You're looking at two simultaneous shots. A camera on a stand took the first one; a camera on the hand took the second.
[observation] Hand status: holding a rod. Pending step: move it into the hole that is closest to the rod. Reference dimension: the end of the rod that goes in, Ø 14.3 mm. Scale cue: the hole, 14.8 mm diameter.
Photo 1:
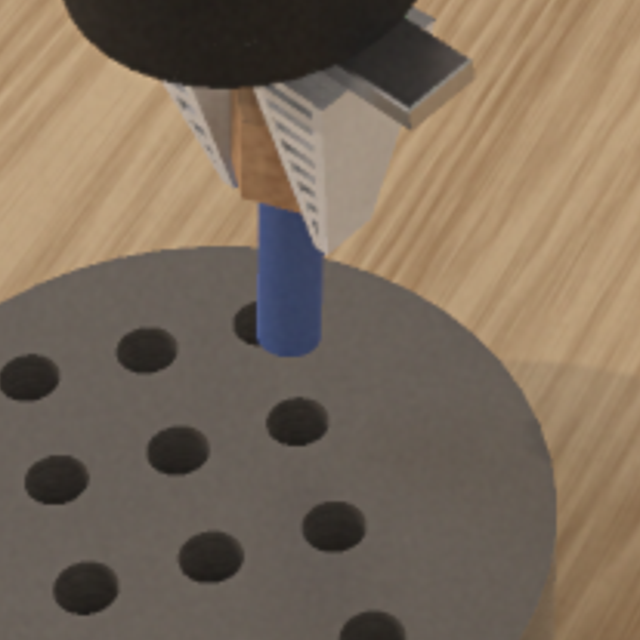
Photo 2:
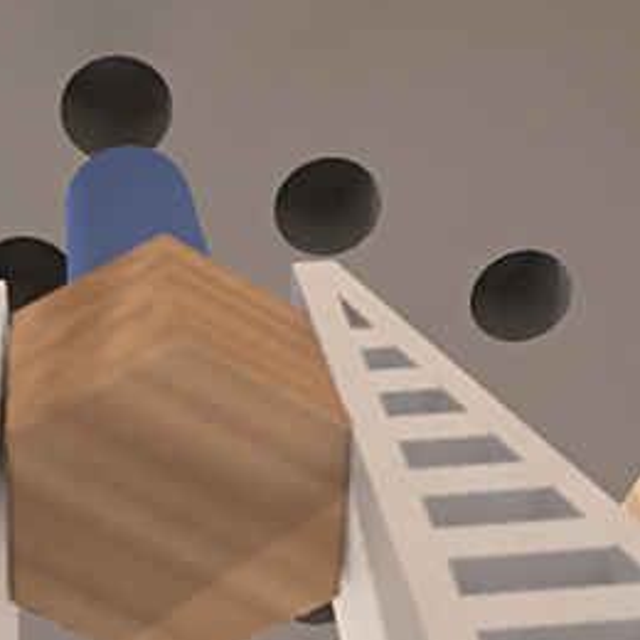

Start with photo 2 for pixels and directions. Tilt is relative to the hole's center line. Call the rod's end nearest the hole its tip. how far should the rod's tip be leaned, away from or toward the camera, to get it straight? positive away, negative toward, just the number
-6.2°
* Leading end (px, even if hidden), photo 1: [289, 337]
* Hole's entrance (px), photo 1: [297, 421]
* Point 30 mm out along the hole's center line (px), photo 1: [289, 336]
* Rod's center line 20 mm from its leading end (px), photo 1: [290, 271]
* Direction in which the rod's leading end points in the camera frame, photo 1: [-0.06, 0.68, 0.73]
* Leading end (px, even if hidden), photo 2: [128, 205]
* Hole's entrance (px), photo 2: [116, 109]
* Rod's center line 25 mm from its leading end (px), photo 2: [141, 285]
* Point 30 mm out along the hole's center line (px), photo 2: [129, 205]
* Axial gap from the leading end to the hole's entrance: 29.8 mm
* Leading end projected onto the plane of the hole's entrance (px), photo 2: [116, 110]
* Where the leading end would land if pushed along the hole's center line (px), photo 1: [297, 421]
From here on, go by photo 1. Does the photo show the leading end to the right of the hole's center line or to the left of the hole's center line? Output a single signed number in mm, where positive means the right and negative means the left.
-0.1
